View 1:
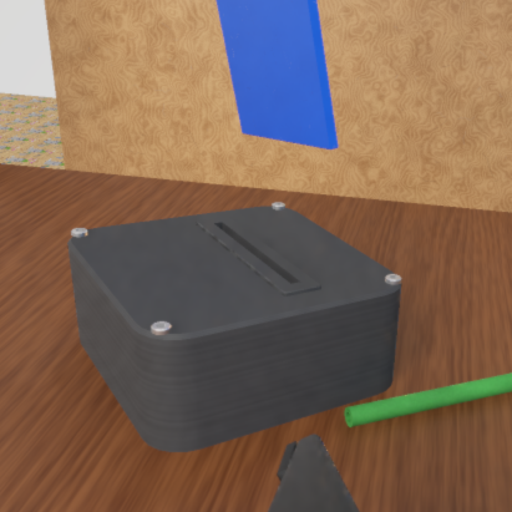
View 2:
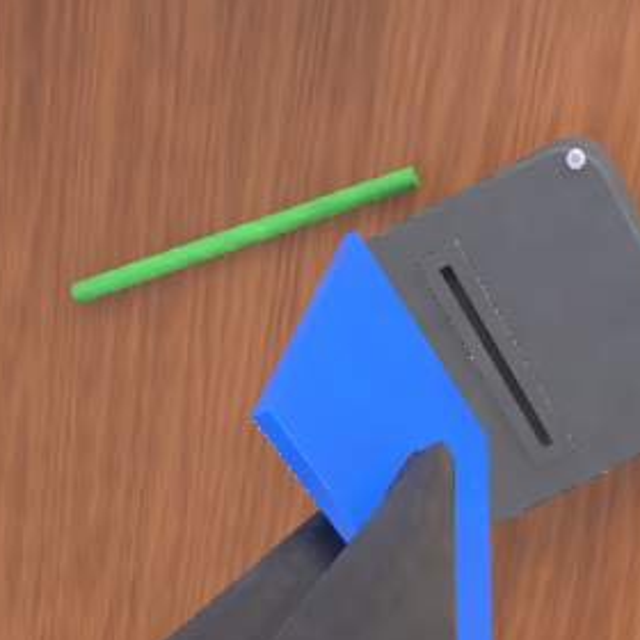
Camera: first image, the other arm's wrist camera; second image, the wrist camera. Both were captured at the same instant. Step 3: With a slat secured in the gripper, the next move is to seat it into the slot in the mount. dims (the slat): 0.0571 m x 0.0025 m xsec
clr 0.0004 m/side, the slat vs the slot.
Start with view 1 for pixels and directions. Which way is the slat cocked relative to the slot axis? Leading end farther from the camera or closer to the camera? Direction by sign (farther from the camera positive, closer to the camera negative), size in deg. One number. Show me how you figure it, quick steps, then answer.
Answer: If it were straight, the slat would be seen about 76° from end-on
It's seen about 81° from end-on
Its tail end leans 81 - 76 = 5° farther from the camera, so its leading end points closer to the camera
=> -5

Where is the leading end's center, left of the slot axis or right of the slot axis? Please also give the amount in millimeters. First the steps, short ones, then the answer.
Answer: Leading end at [285, 140], slot at [253, 250]
Gap along the axis ≈ 41.1 mm
Pushed straight in, it lands at [283, 273]
Its miss has a component of 30.0 px right
Scale that way ≈ 3.17 px/mm
Offset = 30.0 / 3.17 = 9.5 mm
=> 9.5 mm right

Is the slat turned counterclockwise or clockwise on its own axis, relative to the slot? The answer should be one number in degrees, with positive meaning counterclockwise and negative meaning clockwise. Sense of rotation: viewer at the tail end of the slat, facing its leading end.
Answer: -1

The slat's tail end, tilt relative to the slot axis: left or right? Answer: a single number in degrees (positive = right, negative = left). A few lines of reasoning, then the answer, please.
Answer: Leading end at [285, 140]
30 mm back along its center line: [265, 27]
If it were straight, that would be at [286, 27]
The difference has a component of 20.9 px left
At about 3.79 px/mm, that's 20.9 / 3.79 = 5.5 mm
Its tail end leans asin(5.5 / 30) = 11° that way, so its leading end points right
=> -11

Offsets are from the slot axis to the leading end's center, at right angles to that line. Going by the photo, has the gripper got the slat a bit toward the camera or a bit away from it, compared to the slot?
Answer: A bit toward the camera, 18.6 mm.
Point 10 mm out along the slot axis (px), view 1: [253, 221]
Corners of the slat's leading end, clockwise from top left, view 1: [242, 133], [249, 132], [338, 148], [329, 150]
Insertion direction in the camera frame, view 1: [-0.07, 0.89, 0.45]
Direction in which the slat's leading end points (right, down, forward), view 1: [0.12, 0.91, 0.40]
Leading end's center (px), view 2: [419, 340]
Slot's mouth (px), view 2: [497, 358]
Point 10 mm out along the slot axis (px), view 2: [491, 371]
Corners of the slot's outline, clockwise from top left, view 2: [438, 270], [449, 264], [553, 443], [543, 448]
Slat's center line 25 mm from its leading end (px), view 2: [412, 389]
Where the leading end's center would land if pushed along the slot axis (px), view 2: [459, 293]

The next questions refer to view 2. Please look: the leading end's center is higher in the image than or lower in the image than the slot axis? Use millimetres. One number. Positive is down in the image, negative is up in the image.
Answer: -18.6
